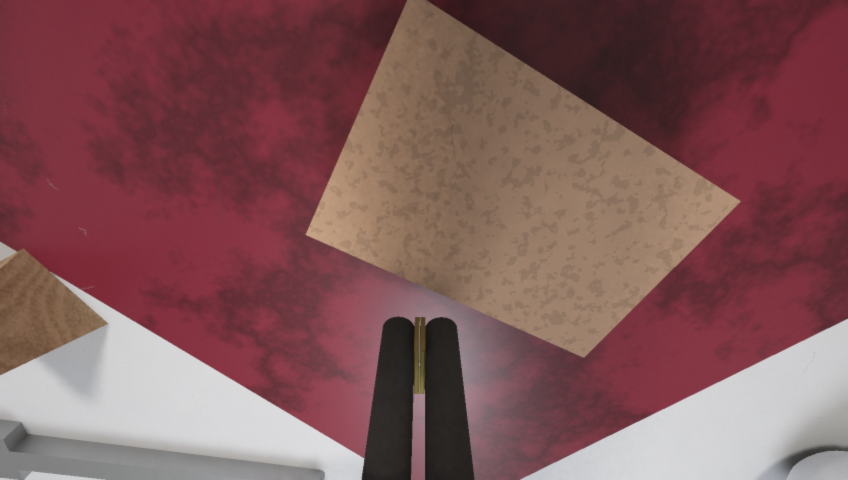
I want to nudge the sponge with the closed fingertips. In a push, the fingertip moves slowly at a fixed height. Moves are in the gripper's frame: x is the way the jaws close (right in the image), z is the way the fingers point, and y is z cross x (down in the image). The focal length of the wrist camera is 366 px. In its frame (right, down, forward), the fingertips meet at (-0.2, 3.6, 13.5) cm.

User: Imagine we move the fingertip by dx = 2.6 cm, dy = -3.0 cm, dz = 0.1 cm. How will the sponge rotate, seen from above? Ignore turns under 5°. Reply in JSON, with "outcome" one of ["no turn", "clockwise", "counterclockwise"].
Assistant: {"outcome": "counterclockwise"}

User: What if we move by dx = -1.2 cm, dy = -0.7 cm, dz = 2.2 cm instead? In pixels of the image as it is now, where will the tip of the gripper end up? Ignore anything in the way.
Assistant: (390, 286)

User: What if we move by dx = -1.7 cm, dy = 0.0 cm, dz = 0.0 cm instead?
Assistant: (373, 337)

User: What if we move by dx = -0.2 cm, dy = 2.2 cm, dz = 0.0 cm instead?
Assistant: (414, 380)

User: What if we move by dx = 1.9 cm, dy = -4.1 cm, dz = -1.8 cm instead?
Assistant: (489, 275)
